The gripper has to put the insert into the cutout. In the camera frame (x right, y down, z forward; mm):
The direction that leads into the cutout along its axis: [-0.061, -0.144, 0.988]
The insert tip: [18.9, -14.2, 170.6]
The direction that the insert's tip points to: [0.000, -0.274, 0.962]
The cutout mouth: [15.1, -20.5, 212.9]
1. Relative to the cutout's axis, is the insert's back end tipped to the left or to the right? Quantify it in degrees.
Left, 3°

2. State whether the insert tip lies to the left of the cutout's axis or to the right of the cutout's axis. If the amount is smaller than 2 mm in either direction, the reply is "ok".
ok

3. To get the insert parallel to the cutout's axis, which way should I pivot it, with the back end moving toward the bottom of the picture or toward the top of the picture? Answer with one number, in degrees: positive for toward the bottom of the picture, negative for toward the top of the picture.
-8
